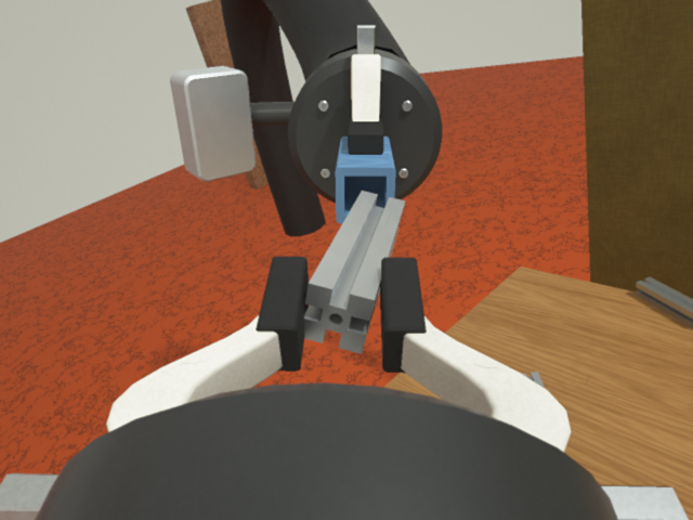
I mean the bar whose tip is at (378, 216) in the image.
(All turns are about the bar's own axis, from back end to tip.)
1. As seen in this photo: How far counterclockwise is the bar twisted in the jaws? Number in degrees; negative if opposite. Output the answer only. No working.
-10

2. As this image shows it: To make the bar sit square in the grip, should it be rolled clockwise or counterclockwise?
counterclockwise

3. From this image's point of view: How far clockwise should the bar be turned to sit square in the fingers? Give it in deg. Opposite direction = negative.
-10
